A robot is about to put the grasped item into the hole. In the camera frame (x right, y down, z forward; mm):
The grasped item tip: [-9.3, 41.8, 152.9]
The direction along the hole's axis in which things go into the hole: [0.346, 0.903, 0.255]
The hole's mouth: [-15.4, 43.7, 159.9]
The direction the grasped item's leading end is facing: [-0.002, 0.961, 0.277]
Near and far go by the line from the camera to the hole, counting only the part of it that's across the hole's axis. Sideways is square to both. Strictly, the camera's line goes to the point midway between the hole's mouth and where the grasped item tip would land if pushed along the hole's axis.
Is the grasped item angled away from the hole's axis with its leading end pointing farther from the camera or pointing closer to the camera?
Farther

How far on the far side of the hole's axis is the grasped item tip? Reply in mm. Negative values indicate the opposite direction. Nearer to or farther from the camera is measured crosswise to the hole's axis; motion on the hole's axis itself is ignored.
-8.0

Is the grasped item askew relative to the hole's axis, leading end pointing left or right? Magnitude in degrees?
19 degrees left

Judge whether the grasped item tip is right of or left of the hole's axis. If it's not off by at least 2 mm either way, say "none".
Right
